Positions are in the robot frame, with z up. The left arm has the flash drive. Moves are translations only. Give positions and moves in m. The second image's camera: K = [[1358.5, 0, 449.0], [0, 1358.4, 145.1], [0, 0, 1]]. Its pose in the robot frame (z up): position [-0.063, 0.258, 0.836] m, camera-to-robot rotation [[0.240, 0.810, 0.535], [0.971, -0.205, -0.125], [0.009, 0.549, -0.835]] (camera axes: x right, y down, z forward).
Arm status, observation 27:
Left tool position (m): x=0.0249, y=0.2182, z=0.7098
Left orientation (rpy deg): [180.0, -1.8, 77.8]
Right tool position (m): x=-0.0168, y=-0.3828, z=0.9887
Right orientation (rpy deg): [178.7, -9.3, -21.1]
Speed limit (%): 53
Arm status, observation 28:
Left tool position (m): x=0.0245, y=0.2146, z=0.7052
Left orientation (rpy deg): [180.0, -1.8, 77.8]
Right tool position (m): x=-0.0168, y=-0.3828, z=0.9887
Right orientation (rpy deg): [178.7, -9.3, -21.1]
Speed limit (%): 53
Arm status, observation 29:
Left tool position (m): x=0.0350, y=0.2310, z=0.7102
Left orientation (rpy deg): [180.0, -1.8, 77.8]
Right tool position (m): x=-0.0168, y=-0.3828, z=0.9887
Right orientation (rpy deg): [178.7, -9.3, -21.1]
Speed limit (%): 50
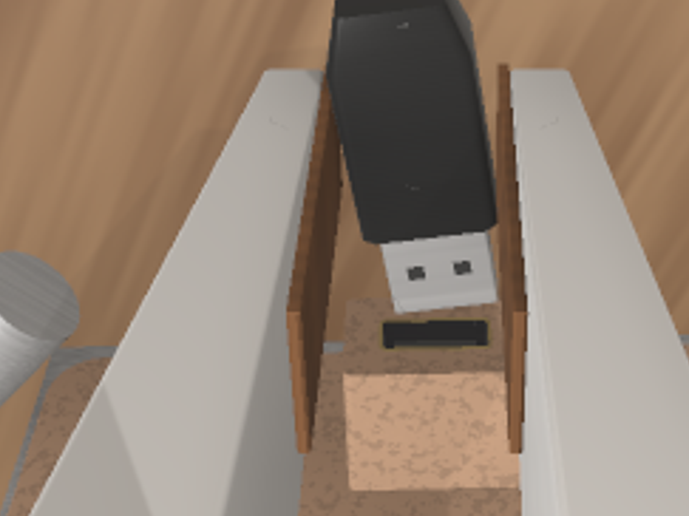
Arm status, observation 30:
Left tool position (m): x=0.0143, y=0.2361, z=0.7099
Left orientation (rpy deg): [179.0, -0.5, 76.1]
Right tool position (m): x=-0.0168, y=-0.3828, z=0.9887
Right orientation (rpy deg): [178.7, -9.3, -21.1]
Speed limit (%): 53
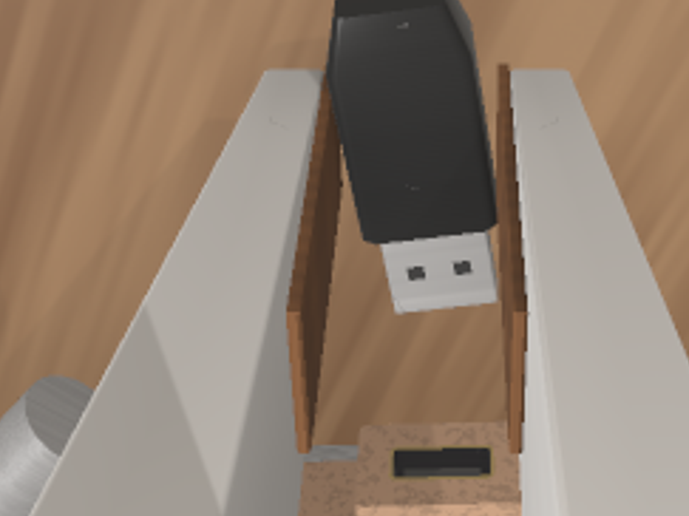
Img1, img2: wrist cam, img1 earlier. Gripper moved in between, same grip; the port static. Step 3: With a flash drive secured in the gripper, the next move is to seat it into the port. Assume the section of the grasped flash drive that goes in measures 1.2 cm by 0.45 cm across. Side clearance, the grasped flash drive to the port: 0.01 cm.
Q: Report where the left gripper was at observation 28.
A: x=0.0245, y=0.2146, z=0.7052
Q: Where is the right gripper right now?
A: x=-0.0168, y=-0.3828, z=0.9887
